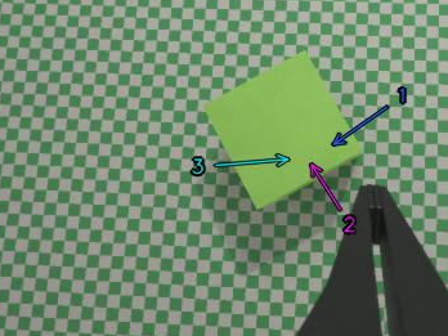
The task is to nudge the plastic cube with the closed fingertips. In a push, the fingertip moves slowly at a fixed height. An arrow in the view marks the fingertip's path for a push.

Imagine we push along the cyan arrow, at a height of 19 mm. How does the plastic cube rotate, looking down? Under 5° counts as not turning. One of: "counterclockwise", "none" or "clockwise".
counterclockwise
